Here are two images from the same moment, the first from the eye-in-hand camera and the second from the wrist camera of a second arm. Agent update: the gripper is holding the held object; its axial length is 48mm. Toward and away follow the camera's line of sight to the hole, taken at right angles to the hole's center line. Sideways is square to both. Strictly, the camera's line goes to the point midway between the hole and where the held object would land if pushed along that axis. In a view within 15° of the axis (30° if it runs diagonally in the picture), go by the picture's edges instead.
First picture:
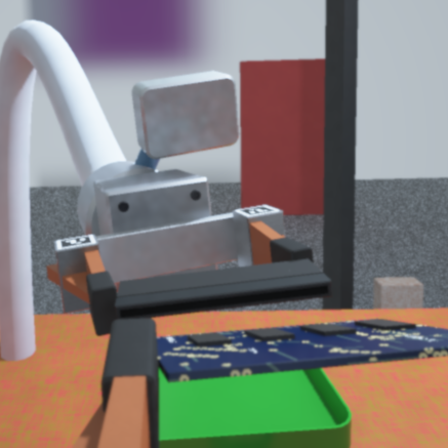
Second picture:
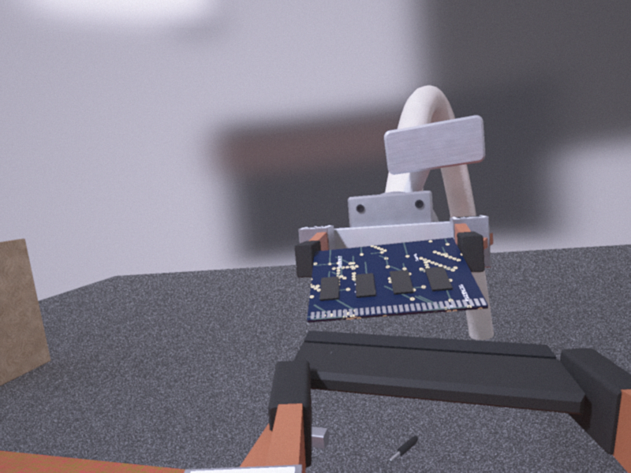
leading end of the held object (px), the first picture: x=264, y=331
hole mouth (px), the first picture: x=224, y=301
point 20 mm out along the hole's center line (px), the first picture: x=234, y=330
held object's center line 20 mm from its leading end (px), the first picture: x=292, y=340
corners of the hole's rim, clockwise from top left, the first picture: x=120, y=309, x=327, y=285, x=328, y=293, x=121, y=318
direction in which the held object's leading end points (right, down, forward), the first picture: [-0.11, 0.27, 0.96]
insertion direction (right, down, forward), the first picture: [-0.01, -0.05, 1.00]
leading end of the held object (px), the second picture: x=395, y=314
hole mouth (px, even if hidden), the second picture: x=420, y=344
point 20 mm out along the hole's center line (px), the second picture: x=417, y=316
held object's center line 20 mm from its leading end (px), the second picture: x=388, y=281
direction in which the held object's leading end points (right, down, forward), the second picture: [-0.06, 0.49, -0.87]
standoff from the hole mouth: 21.6 mm
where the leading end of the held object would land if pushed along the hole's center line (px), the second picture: x=393, y=343
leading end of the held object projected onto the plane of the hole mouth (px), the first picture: x=248, y=299

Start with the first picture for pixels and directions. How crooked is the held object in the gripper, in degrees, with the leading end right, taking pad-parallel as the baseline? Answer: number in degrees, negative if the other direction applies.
-8

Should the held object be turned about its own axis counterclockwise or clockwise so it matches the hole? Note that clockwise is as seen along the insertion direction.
counterclockwise

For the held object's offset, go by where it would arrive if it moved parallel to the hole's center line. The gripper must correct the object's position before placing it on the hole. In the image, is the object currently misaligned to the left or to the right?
To the right

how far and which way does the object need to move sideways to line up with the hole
7.1 mm left

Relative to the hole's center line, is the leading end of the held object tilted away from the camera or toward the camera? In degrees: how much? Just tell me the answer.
15 deg away

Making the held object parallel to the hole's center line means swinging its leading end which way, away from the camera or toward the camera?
toward

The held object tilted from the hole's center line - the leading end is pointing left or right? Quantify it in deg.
13 deg left

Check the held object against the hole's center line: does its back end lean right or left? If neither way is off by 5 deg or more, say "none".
right

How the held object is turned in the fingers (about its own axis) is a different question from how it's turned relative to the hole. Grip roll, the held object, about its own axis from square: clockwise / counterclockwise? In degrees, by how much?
1 deg counterclockwise

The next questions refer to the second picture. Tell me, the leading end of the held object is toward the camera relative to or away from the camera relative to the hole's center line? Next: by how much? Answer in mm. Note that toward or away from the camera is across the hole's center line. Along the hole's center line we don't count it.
0.0 mm
